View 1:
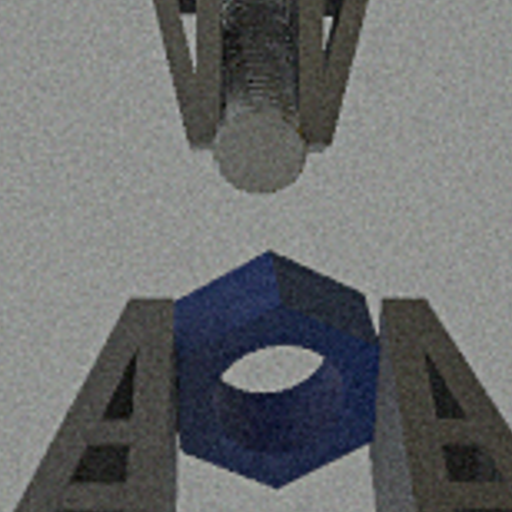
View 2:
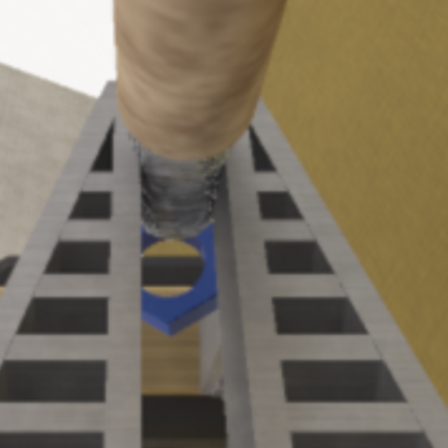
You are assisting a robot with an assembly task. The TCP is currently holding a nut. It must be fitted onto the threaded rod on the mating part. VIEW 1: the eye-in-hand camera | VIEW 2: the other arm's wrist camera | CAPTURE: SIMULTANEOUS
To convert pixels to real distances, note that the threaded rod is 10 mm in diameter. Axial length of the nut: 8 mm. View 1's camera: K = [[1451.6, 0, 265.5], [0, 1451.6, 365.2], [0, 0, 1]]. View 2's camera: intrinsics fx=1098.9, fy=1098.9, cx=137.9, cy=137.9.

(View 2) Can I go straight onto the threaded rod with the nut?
Not yet. Swing the nut's back end 5 deg left and 2 deg to the far side, pivoting on its leading end. Then slide it straight on.
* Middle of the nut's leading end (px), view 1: (267, 341)
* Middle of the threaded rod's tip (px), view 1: (260, 155)
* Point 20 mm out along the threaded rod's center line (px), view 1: (264, 265)
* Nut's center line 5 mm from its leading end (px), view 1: (274, 375)
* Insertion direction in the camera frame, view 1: [-0.02, -0.61, 0.79]
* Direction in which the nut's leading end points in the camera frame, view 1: [-0.11, -0.57, 0.81]
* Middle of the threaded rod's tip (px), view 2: (174, 200)
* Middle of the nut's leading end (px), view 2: (167, 259)
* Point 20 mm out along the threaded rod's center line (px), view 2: (169, 241)
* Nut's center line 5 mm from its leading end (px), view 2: (169, 268)
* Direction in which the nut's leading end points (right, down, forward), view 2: [-0.09, -0.37, -0.93]
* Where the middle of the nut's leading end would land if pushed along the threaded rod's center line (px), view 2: (174, 199)
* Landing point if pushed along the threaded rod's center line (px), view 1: (260, 156)
